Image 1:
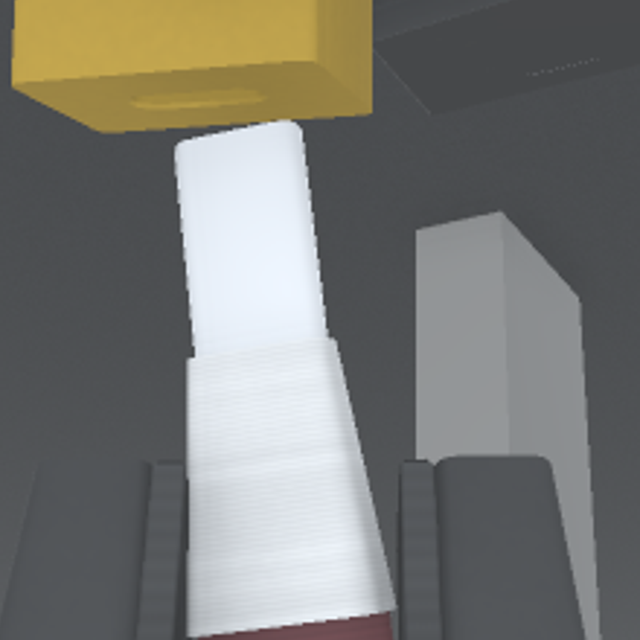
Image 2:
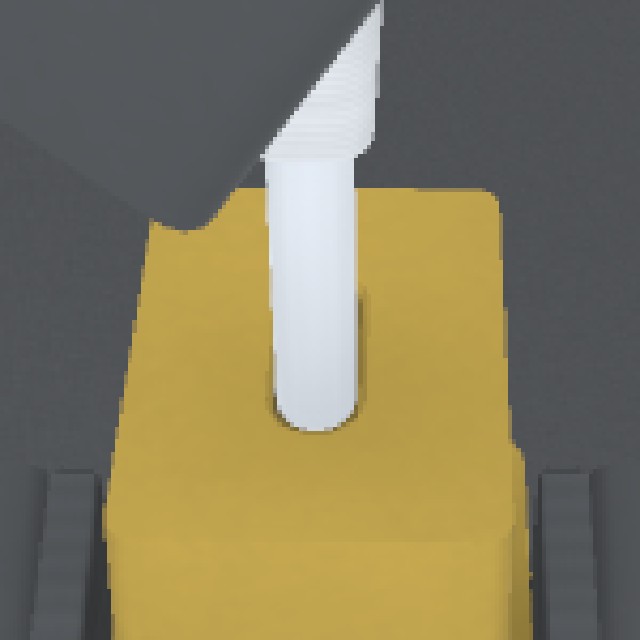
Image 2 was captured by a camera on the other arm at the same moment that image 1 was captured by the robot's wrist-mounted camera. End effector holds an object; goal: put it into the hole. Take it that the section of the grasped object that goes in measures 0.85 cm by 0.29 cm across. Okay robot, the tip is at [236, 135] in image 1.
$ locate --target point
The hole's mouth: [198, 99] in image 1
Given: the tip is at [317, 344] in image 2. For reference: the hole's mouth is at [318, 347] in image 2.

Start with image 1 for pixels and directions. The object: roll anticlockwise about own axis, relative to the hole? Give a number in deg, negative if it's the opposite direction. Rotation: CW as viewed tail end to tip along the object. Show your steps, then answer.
Across its tip, its midline runs from [179, 147] to [295, 123]
Matched to the hole, that would run from [178, 147] to [296, 123]
So it's rolled about 1° anticlockwise
Final answer: 1

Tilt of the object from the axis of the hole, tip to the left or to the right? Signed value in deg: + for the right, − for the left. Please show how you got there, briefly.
Tip at [236, 135]
20 mm back along its center line: [272, 452]
If it were straight, that would be at [232, 455]
The difference has a component of 39.9 px to the right
At about 16.49 px/mm, that's 39.9 / 16.49 = 2.4 mm
Its tail end leans asin(2.4 / 20) = 7° that way, so its tip points to the left
Final answer: -7

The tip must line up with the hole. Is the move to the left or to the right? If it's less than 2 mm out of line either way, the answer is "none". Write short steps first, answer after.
Tip at [236, 135], hole at [198, 99]
Gap along the axis ≈ 2.6 mm
Pushed straight in, it lands at [237, 96]
Its miss has a component of 39.3 px to the right
Scale that way ≈ 15.51 px/mm
Offset = 39.3 / 15.51 = 2.5 mm
Final answer: left

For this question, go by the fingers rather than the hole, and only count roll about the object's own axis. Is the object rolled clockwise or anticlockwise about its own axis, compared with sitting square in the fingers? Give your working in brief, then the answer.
Across its tip, its midline runs from [179, 147] to [295, 123]
Square in the fingers, that would run from [174, 143] to [298, 127]
So it's rolled about 17° anticlockwise
Final answer: anticlockwise

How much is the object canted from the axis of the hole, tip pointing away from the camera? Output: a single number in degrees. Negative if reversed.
2

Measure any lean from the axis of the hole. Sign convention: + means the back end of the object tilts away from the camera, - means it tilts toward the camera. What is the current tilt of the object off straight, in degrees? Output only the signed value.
-2

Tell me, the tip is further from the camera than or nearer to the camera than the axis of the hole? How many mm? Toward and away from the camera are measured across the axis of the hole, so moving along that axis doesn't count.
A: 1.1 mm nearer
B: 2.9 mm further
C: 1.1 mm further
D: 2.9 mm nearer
A

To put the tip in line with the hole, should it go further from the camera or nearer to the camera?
further
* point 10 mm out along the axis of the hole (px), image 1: [195, 252]
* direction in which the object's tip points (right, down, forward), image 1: [-0.13, -0.95, 0.28]
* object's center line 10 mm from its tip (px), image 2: [311, 149]
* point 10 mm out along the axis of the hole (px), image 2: [314, 139]
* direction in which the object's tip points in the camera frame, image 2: [0.00, 0.79, 0.62]
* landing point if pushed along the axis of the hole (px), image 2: [318, 396]
